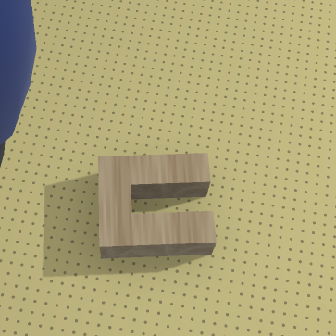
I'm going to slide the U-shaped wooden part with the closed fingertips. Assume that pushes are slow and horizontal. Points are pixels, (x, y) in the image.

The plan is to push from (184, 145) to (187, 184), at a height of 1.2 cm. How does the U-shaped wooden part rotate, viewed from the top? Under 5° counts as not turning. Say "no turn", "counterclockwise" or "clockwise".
clockwise
